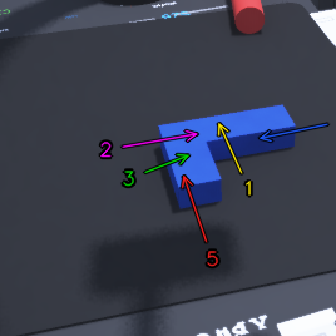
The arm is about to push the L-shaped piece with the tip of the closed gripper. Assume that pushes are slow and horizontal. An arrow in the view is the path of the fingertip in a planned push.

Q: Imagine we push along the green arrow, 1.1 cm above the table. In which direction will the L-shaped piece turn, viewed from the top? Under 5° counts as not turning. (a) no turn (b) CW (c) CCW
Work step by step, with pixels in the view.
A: The push goes from [145, 172] to [188, 155].
In the view, it goes mostly right.
The center of mass is at [217, 147].
The push's line passes through the center of mass.
Pushing right, through the center of mass, slides it with almost no turn.
Answer: a
